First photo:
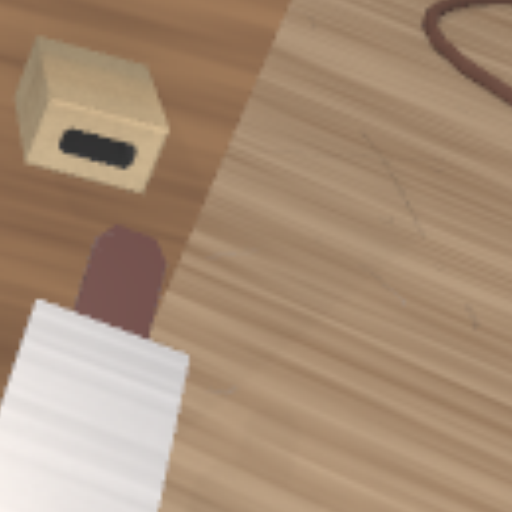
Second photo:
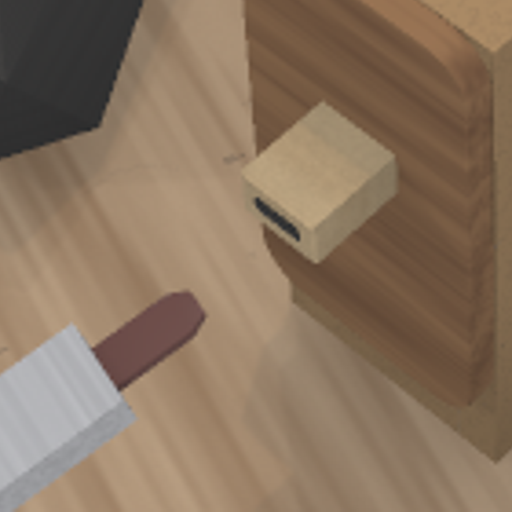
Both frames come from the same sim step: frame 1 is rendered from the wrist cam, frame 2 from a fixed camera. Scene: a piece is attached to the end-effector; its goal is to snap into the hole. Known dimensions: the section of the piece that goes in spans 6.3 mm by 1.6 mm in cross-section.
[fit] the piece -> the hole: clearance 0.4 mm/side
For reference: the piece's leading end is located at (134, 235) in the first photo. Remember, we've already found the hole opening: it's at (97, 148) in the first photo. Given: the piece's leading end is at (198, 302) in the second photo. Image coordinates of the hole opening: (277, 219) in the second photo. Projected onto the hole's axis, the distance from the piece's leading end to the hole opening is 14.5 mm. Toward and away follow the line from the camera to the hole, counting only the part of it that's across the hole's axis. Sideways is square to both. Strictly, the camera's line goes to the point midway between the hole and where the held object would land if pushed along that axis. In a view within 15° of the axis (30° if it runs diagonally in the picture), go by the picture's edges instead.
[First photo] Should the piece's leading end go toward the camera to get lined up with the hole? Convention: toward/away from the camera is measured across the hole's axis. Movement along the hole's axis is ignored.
Yes
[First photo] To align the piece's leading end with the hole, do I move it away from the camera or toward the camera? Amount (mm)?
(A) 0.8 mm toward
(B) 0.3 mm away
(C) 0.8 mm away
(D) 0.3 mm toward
A
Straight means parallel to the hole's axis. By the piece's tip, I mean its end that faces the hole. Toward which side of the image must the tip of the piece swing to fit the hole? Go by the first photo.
Left
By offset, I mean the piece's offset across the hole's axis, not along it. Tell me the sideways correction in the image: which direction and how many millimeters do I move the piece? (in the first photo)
Left, 1.2 mm
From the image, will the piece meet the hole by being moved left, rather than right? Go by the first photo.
Yes
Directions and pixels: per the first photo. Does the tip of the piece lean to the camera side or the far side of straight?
It leans to the camera side, by 6°.
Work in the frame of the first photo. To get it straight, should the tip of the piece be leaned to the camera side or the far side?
Lean it 6° to the far side.
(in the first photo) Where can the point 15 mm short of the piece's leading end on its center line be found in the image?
(100, 363)
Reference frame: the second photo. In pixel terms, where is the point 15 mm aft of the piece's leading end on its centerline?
(92, 380)
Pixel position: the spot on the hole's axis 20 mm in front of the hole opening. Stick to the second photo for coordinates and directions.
(155, 325)
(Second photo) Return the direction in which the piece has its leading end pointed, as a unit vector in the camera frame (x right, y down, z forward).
[0.81, -0.57, 0.16]
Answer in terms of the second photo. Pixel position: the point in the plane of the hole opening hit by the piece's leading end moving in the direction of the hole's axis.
(285, 225)
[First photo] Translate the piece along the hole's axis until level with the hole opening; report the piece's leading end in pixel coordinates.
(112, 152)
